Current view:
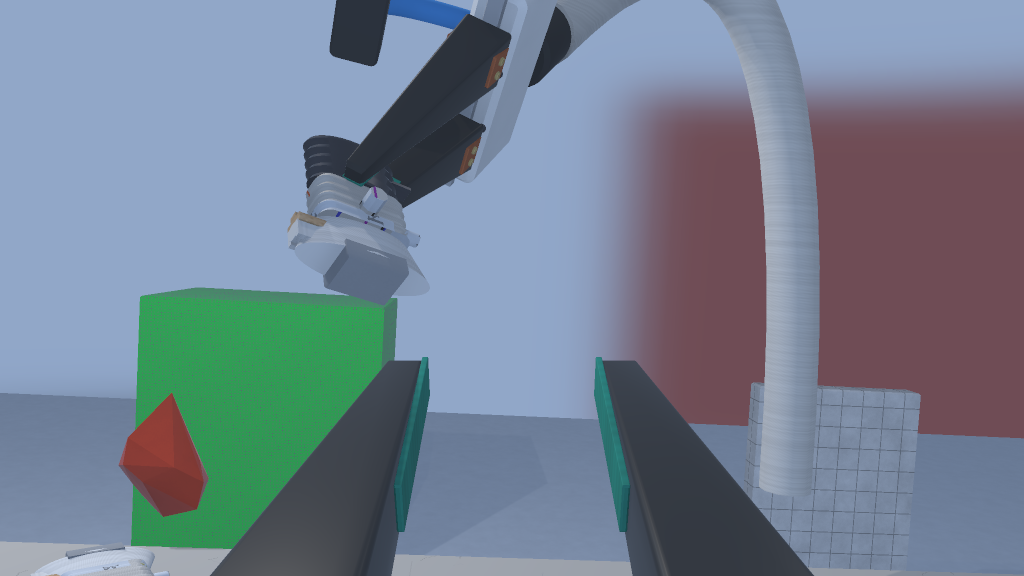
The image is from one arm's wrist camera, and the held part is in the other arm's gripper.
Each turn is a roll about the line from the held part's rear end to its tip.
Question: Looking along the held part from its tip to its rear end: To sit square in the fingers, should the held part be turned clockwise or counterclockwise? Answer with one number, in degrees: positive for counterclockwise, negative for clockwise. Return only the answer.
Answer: 20
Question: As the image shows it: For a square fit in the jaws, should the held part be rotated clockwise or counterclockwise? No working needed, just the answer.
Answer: Counterclockwise
